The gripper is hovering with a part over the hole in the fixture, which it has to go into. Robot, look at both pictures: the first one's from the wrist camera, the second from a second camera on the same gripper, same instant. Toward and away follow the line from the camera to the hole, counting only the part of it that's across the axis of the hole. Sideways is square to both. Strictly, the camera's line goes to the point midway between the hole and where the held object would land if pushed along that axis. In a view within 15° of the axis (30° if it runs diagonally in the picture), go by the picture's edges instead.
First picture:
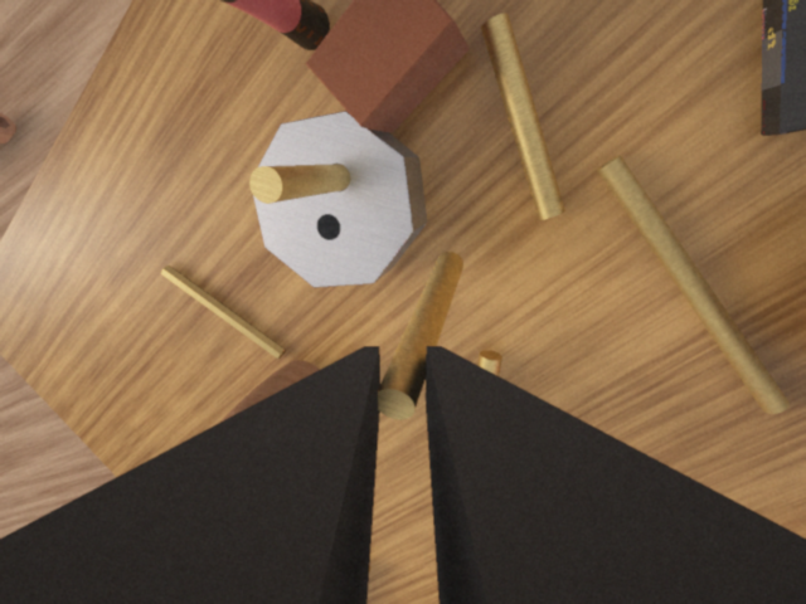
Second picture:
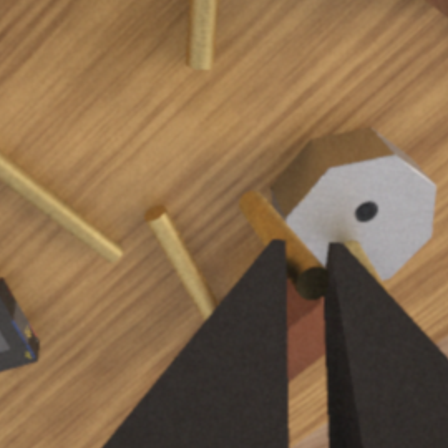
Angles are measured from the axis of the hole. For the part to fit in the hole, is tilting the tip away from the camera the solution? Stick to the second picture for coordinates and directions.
No

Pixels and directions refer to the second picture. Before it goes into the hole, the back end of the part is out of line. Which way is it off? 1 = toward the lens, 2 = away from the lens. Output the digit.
1

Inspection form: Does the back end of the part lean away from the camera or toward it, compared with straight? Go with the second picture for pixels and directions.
The back end leans 12.8° toward the camera.

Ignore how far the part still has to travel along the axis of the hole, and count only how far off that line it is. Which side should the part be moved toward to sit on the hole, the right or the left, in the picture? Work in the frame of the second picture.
right

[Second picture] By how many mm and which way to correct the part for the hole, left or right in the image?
33.3 mm right

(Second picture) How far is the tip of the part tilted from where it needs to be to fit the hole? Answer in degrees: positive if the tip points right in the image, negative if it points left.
-7.9°

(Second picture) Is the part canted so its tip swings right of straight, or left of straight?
Left

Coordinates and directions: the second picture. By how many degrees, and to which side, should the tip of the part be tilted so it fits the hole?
7.9° to the right

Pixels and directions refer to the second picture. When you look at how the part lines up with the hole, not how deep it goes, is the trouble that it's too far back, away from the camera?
No

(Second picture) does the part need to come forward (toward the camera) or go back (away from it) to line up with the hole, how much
back, 29.6 mm

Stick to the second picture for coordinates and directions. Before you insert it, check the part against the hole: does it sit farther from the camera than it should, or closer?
Closer
